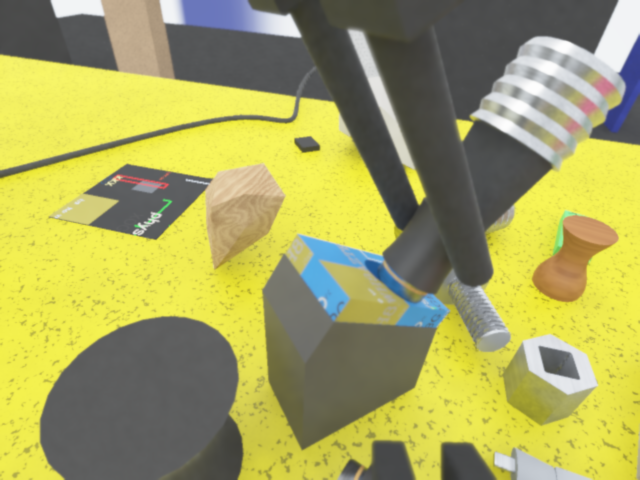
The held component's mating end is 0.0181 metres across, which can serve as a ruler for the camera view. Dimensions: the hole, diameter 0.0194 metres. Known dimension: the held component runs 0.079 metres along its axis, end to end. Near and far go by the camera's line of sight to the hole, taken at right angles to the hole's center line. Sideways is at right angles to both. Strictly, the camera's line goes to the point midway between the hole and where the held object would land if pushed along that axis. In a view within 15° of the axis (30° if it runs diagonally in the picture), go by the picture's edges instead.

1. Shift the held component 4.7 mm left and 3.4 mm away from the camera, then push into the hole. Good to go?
Not yet. Tilt the held component's rear end 2° left and 2° away from the camera, pivoting on its tip. Then make that move, and push it straight in.
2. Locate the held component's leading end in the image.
(398, 285)
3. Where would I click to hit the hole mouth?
(387, 276)
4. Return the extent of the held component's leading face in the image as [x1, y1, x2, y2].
[377, 268, 419, 303]
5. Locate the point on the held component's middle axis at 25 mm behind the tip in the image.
(445, 227)
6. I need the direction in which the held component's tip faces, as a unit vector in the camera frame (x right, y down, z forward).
[-0.52, 0.78, 0.35]
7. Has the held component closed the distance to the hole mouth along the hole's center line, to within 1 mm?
yes
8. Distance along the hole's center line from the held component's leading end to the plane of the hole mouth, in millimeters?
0.6 mm
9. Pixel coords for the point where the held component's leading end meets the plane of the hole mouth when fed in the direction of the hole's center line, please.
(397, 286)
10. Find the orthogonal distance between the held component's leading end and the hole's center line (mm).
5.8 mm
